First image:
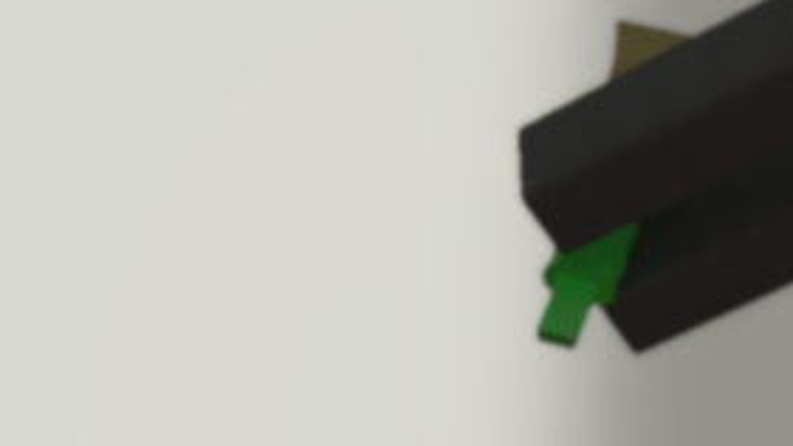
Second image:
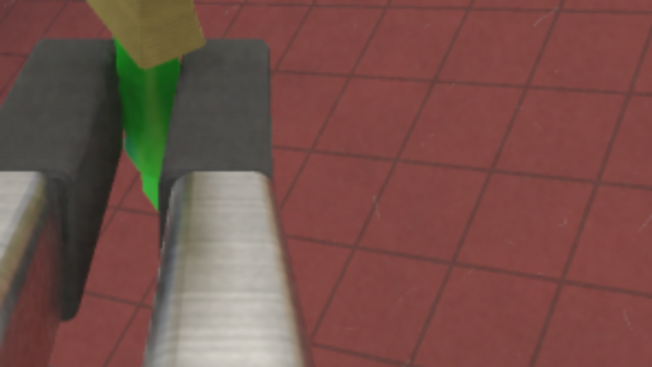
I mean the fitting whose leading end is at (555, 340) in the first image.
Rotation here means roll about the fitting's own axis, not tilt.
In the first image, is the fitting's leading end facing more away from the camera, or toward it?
toward
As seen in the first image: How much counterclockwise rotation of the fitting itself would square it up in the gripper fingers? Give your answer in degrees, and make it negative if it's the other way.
32
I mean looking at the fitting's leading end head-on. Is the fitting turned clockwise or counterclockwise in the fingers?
clockwise
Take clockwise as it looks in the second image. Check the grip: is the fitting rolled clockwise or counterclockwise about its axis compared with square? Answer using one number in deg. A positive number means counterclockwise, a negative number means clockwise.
32
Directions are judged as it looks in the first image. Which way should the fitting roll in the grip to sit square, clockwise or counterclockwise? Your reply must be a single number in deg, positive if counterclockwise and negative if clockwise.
32
